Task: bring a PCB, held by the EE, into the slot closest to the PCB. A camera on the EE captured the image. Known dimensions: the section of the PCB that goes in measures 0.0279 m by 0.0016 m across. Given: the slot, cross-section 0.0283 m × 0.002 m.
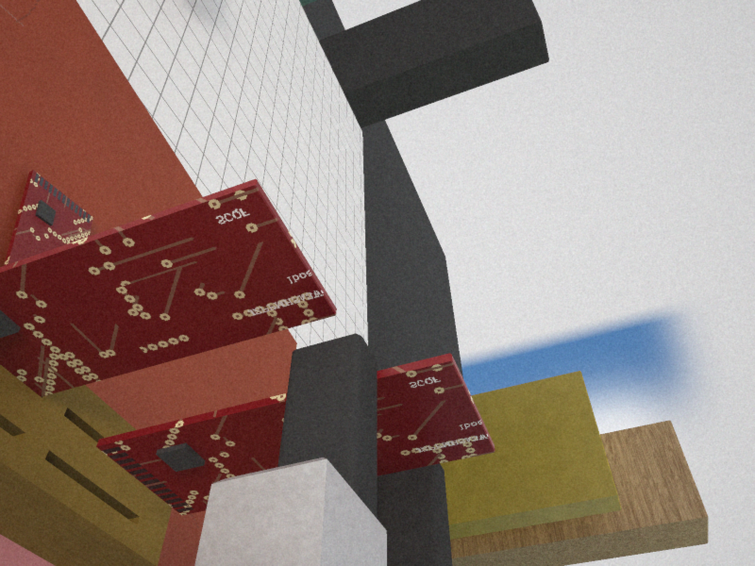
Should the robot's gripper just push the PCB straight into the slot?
Yes. It's lined up and straight, so slide it straight in.

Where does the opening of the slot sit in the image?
(96, 490)

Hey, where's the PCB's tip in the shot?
(142, 480)

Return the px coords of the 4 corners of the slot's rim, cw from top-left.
(49, 450), (139, 516), (137, 525), (45, 459)

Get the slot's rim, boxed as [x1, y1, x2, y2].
[45, 450, 139, 525]

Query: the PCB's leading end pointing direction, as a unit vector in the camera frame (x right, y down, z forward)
[-0.93, 0.26, 0.25]

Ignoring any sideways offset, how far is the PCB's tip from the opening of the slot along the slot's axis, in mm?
11 mm

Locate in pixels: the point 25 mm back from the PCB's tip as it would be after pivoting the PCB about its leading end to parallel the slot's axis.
(254, 454)

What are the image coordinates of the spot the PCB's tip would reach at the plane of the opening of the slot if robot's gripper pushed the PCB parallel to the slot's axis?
(96, 490)

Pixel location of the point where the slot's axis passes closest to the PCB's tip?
(142, 480)

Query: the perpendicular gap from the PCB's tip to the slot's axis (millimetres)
0
